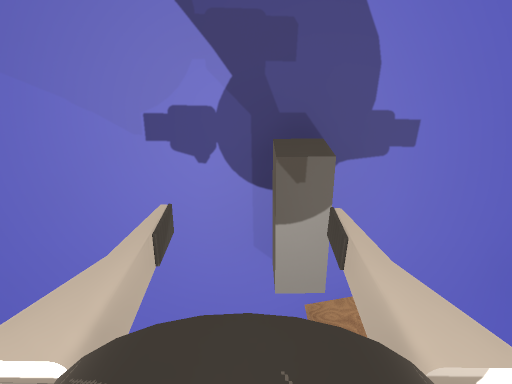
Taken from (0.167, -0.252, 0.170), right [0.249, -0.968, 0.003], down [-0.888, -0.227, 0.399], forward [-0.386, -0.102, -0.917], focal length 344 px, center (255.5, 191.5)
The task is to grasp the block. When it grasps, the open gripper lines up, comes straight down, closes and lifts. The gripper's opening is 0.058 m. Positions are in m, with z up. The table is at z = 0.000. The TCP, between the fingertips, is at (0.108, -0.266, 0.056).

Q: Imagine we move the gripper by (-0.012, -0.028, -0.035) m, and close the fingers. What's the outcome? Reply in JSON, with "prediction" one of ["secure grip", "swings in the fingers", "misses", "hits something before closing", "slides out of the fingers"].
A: {"prediction": "secure grip"}

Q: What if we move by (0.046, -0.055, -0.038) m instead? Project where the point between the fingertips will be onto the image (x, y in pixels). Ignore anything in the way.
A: (397, 116)

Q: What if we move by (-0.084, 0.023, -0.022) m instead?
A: (169, 327)

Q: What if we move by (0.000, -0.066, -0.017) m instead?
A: (396, 234)
